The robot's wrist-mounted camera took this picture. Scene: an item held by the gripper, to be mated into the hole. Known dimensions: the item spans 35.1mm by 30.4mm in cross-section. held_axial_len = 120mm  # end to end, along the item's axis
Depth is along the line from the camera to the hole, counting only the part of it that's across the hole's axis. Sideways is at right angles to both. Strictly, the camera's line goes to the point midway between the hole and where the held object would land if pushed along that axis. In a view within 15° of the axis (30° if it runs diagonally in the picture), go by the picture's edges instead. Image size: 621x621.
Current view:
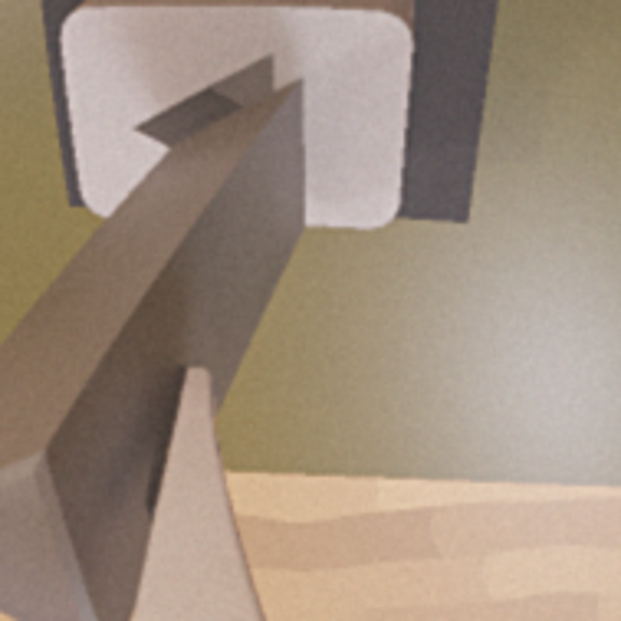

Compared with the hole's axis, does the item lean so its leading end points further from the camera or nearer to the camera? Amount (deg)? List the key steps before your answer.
If it were straight, the item would be seen about 28° from end-on
It's seen about 26° from end-on
Its back end leans 28 - 26 = 2° nearer to the camera, so its leading end points further from the camera
=> further, 2°
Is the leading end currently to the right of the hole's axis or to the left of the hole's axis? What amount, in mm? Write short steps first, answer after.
Leading end at (260, 149), hole at (225, 129)
Gap along the axis ≈ 3.5 mm
Pushed straight in, it lands at (262, 141)
Its miss has a component of 39.2 px to the right
Scale that way ≈ 4.51 px/mm
Offset = 39.2 / 4.51 = 8.7 mm
=> right, 8.7 mm
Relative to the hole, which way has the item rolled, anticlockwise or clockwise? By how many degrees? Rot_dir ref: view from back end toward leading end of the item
anticlockwise, 2°
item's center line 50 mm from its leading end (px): (184, 257)
